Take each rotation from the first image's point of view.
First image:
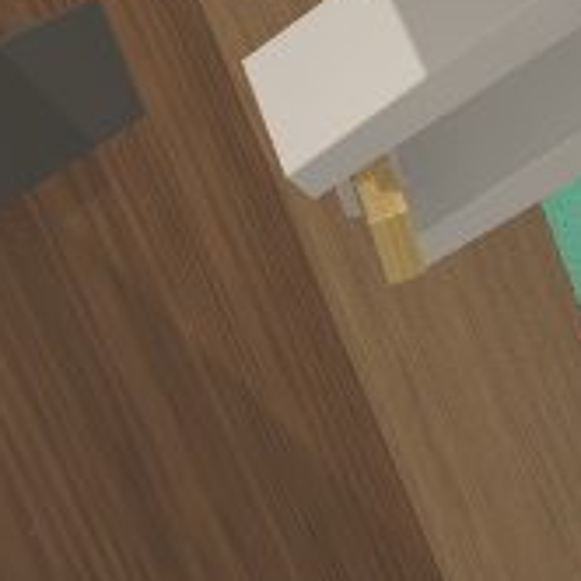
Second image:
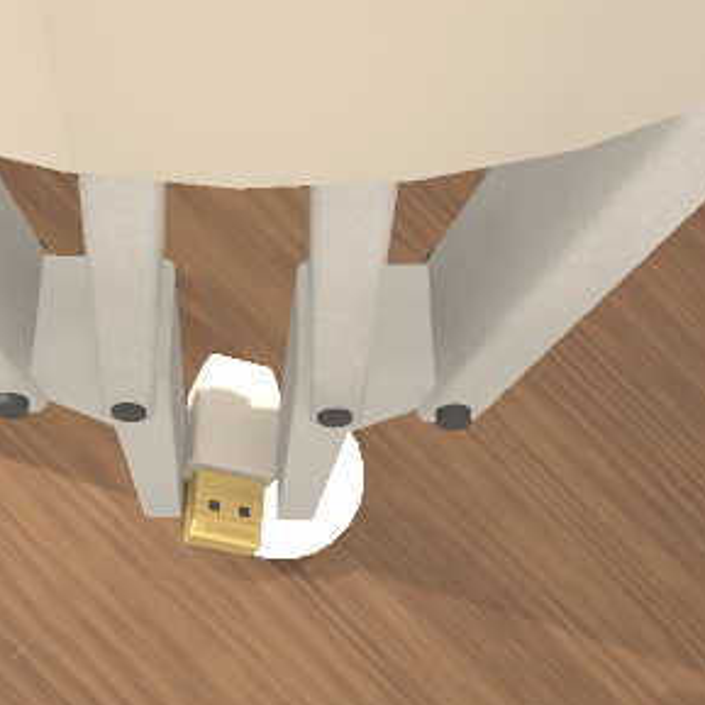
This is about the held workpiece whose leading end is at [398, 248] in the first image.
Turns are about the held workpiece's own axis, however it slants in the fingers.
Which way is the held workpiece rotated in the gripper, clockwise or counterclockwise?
Clockwise
